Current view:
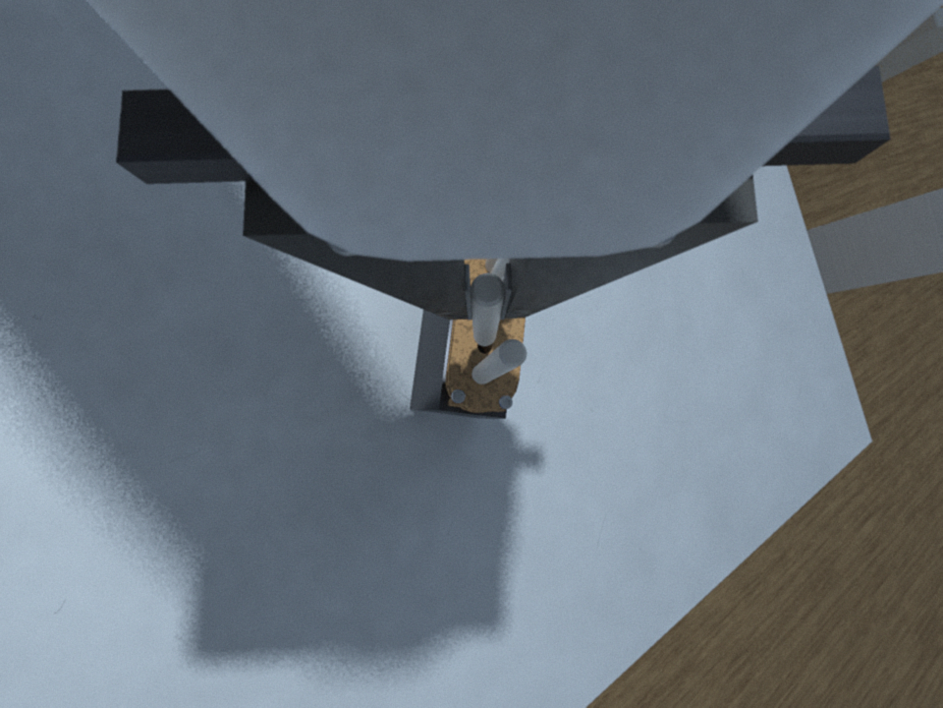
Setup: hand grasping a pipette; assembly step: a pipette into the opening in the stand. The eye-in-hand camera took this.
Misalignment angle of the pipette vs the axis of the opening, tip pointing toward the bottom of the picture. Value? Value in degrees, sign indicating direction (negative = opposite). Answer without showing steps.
-0.5
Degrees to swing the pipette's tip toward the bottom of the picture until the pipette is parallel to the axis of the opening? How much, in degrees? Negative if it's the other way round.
0.5
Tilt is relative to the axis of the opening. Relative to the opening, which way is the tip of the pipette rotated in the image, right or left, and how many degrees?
Right, 8.3 degrees
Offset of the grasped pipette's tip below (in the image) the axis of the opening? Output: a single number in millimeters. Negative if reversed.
-0.2
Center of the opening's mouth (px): [484, 346]
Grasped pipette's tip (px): [484, 345]
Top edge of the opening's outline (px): [484, 339]
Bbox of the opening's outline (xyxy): [477, 339, 492, 353]
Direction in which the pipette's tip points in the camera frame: [0.02, 0.14, 0.99]
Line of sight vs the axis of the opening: 12.9°
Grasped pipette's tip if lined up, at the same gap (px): [485, 345]
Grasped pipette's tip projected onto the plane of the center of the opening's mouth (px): [483, 346]
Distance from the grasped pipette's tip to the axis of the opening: 0.6 mm
